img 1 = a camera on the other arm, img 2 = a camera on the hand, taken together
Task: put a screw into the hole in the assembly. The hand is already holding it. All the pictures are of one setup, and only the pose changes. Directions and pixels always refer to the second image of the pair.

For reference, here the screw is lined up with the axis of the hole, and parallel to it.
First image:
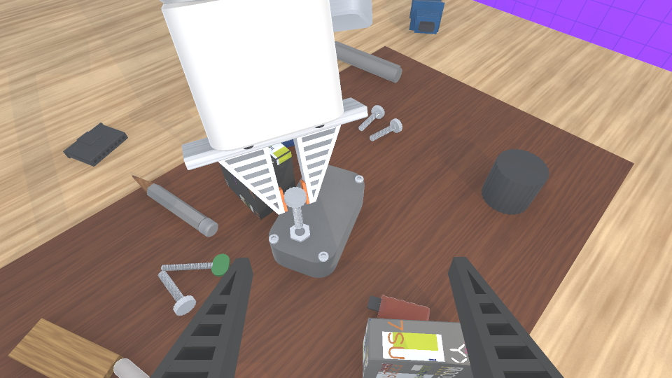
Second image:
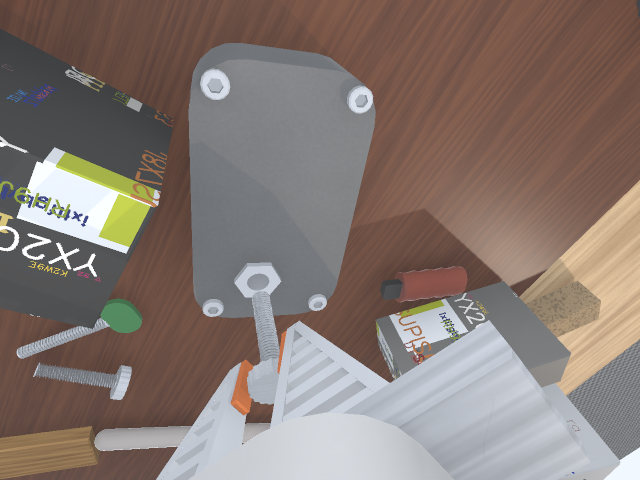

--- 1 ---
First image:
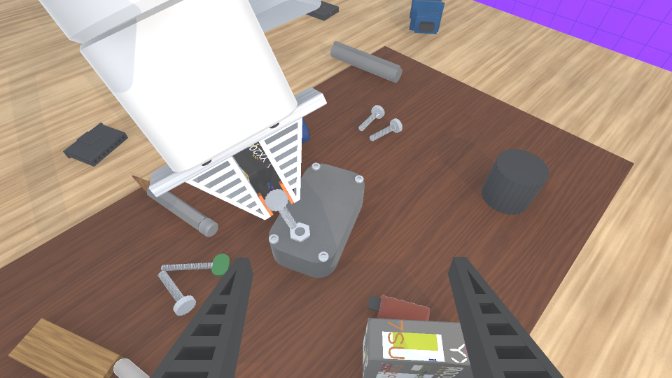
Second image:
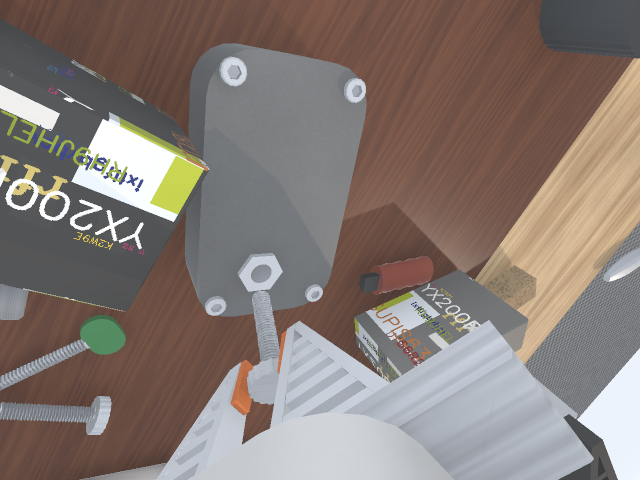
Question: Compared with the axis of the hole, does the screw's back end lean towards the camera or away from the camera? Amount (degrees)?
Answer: 1 degree away
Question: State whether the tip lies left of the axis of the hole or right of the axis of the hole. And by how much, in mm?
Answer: 4 mm left
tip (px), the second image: [260, 296]
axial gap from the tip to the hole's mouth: 8 mm

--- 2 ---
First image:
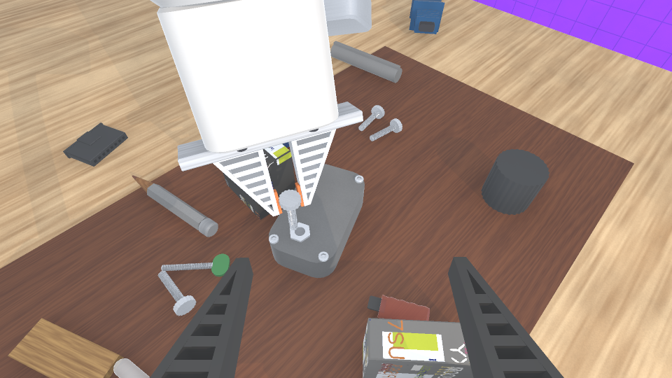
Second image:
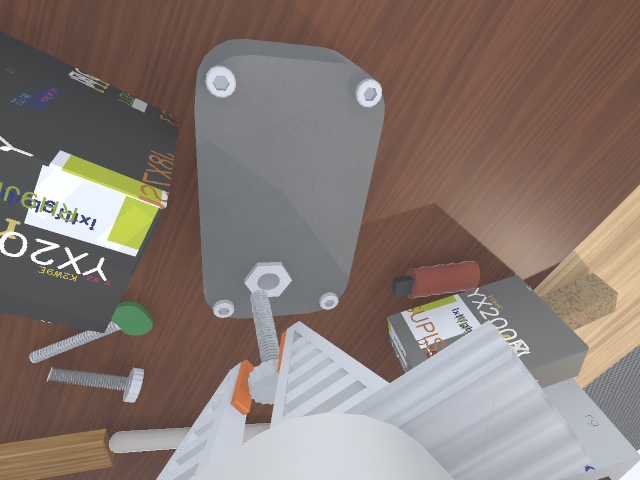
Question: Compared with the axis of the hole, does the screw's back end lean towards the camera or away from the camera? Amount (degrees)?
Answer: 2 degrees away
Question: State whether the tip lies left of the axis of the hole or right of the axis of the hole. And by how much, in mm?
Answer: 3 mm left
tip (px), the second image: [259, 295]
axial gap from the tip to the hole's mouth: 5 mm

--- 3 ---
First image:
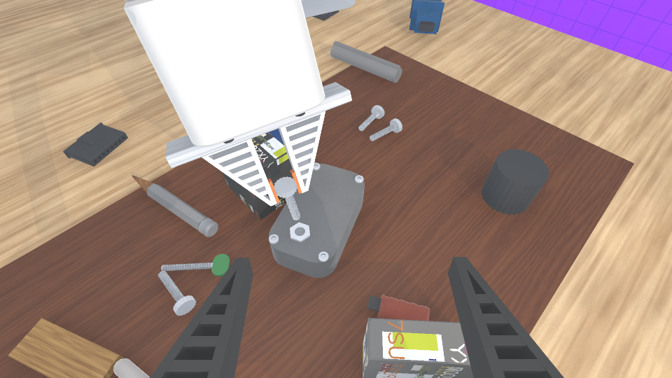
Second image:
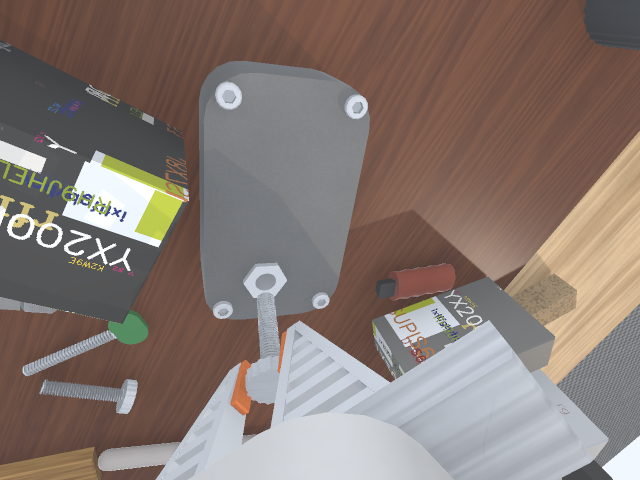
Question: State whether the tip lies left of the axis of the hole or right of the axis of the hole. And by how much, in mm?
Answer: 2 mm left
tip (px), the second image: [265, 298]
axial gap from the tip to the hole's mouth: 11 mm

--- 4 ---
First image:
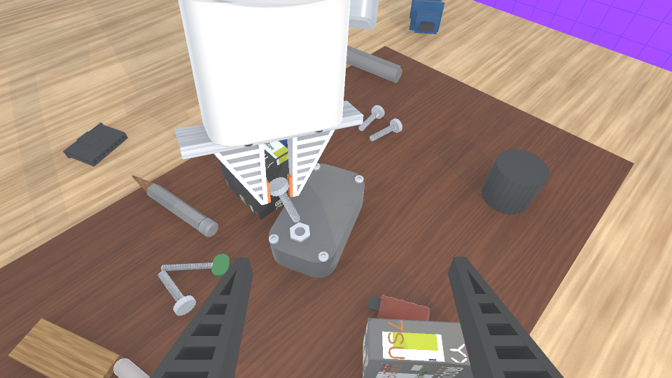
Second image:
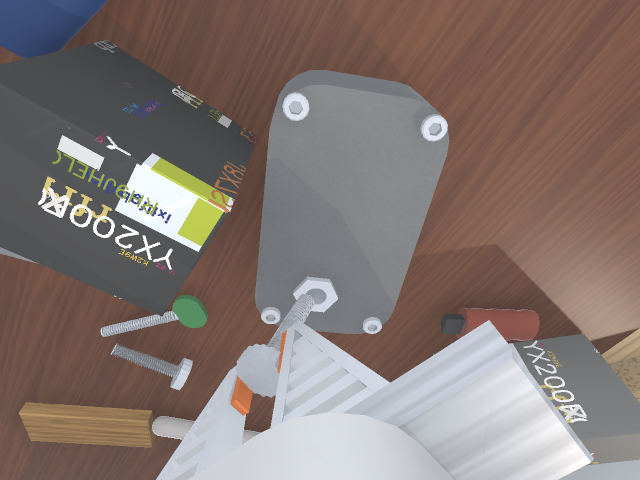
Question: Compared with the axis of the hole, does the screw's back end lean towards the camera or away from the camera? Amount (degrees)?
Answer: 6 degrees towards
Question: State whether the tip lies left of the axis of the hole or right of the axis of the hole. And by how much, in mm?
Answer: 3 mm left
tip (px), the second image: [306, 300]
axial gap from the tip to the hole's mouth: 6 mm
